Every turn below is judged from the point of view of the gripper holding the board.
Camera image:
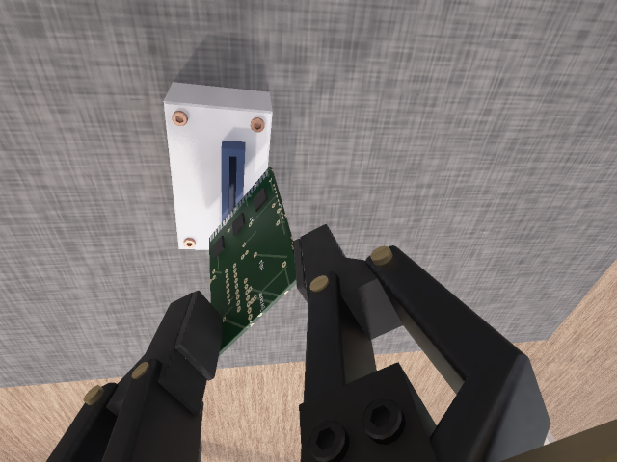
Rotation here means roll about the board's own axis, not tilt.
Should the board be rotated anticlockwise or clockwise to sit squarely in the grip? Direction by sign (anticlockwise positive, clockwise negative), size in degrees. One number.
-21
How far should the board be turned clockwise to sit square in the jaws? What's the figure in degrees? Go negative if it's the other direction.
21
